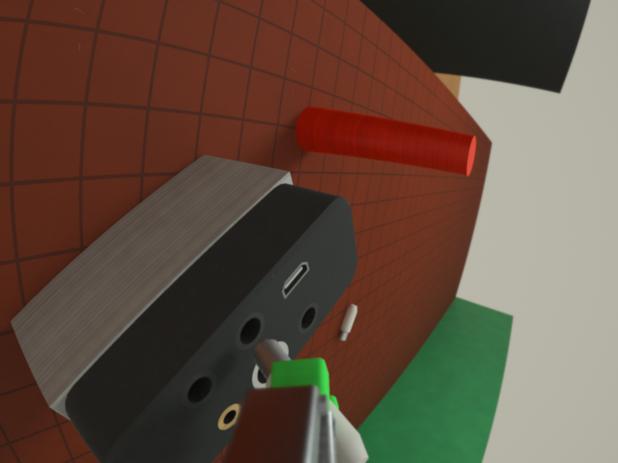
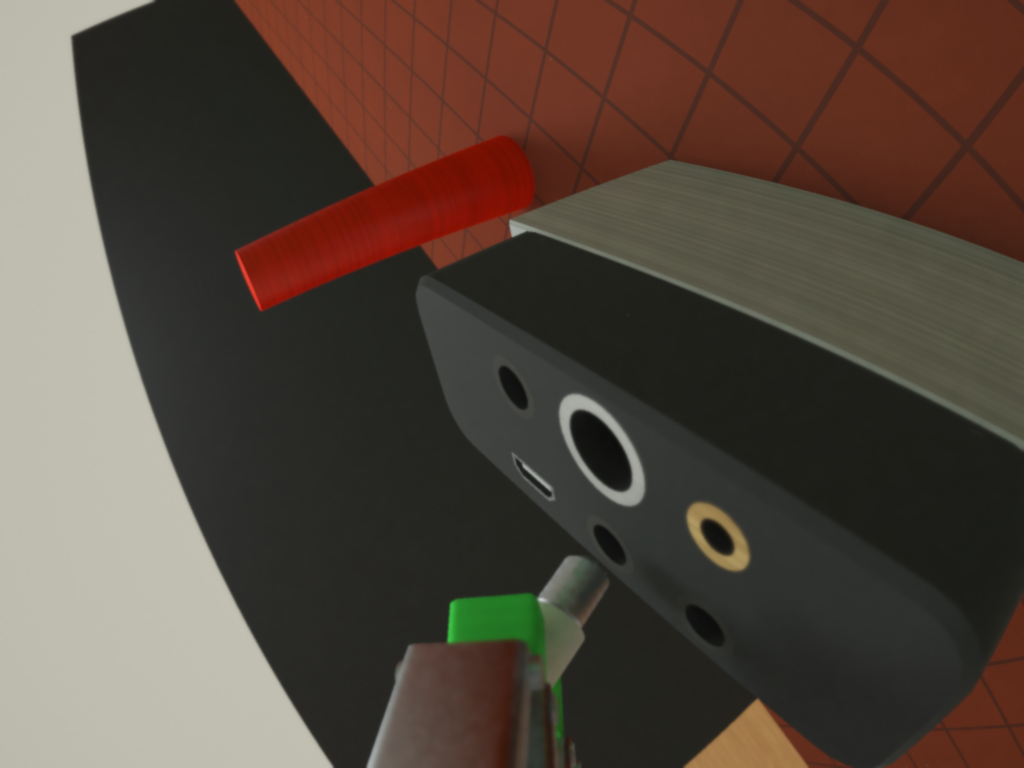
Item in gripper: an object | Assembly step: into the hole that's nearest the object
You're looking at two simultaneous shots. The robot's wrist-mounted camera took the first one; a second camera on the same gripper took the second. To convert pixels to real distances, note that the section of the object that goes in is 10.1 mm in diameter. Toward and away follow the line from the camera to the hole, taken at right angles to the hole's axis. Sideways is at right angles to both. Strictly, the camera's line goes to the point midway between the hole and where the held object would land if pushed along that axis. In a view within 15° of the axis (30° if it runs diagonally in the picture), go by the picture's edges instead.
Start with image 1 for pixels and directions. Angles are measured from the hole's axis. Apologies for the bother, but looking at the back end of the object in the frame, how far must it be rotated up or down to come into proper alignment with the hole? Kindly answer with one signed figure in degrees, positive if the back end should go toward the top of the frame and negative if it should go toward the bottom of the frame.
+20°
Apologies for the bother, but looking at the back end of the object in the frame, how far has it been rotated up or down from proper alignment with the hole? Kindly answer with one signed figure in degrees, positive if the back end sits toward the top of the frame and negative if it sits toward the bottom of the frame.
-20°
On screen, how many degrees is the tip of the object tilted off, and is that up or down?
20°, up
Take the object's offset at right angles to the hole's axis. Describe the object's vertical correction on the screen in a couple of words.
Move it up
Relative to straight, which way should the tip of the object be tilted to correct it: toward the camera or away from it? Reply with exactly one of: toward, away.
toward
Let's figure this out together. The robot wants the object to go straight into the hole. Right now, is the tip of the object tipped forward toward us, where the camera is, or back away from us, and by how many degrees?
Back away from us, 6 degrees.
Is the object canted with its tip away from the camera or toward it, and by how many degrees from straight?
Tip away from the camera, 6°
